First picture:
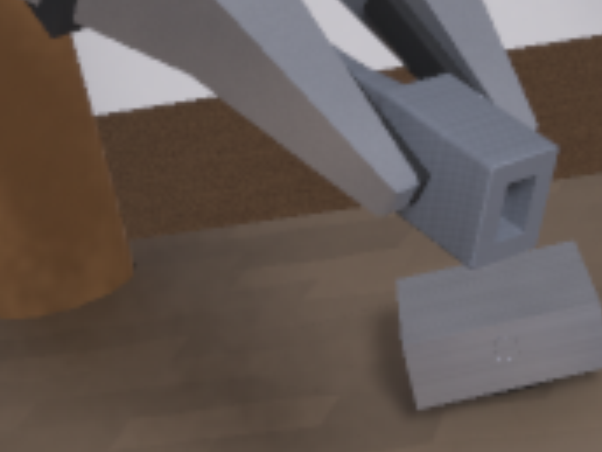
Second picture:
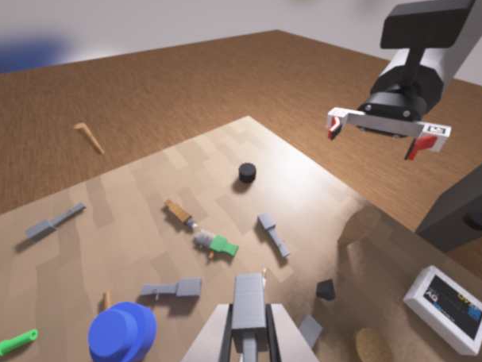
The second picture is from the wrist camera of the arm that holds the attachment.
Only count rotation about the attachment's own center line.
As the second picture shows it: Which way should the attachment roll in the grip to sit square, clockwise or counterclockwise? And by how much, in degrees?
clockwise, 6 deg
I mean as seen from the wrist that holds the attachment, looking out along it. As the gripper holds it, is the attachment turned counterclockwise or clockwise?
counterclockwise
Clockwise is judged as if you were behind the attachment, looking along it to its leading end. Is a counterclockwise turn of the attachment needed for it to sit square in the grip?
no
